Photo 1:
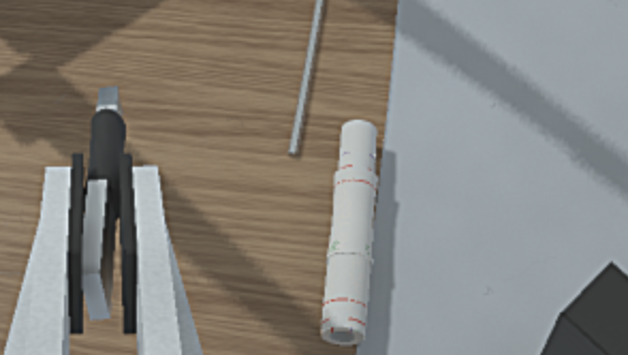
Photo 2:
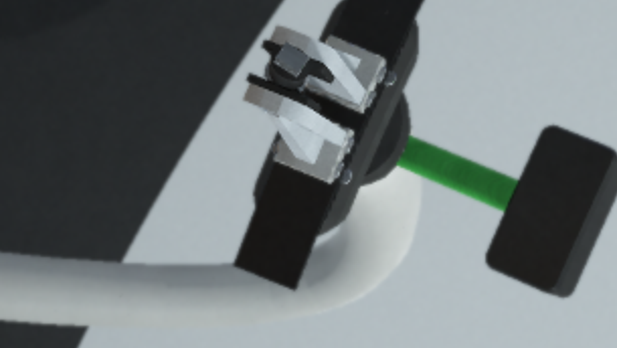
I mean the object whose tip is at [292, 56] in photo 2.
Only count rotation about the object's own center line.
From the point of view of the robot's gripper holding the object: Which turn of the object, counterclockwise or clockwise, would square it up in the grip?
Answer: clockwise
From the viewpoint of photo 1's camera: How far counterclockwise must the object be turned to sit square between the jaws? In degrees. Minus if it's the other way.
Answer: -9
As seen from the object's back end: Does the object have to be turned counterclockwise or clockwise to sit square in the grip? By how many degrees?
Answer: clockwise, 9°
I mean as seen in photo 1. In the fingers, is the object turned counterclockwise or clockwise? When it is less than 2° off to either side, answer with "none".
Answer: counterclockwise
